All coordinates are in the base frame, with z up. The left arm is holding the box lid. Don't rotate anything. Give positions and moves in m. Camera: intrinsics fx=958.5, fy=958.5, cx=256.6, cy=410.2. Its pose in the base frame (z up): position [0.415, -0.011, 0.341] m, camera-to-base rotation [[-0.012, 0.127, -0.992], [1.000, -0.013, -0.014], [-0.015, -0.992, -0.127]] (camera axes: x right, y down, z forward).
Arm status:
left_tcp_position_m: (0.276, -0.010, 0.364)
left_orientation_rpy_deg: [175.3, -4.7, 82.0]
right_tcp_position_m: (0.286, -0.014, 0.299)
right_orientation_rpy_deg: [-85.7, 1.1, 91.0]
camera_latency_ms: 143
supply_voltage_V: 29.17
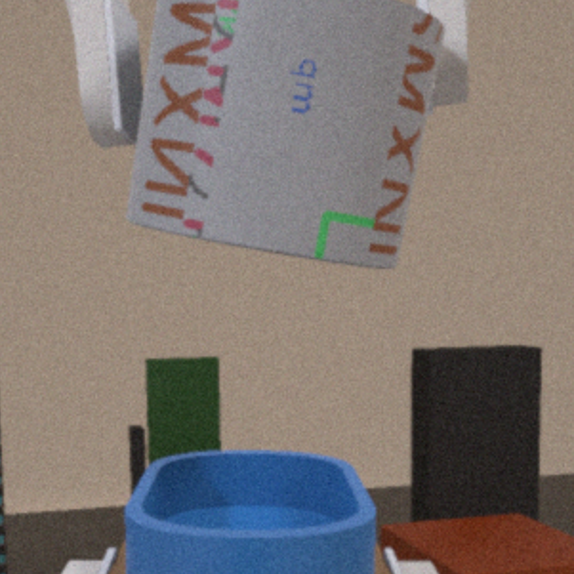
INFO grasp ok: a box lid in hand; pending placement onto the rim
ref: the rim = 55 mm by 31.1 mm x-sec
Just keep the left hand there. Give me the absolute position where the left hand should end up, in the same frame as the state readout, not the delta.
(0.276, -0.010, 0.364)
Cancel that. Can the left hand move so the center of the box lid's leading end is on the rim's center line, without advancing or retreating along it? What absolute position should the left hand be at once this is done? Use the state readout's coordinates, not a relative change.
(0.288, -0.010, 0.364)
